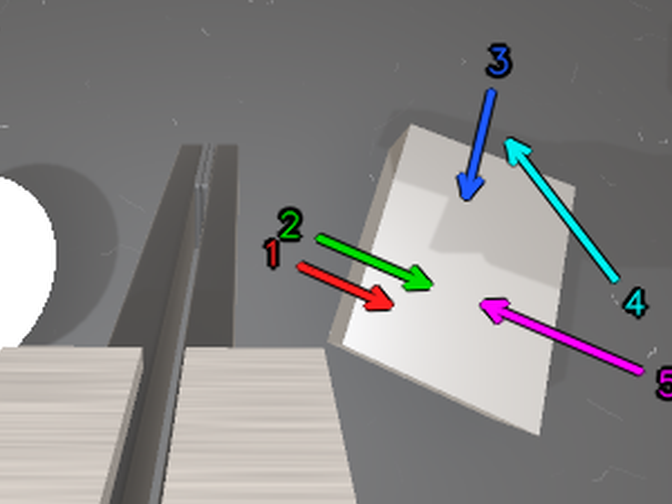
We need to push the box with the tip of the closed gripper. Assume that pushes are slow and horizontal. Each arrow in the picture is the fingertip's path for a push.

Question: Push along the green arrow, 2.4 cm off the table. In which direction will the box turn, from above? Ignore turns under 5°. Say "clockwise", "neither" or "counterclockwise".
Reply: counterclockwise

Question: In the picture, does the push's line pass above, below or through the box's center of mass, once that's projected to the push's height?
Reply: Below it

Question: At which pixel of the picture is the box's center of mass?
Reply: [449, 265]

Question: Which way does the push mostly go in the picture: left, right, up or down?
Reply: right

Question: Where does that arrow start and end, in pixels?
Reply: From [319, 238] to [427, 284]
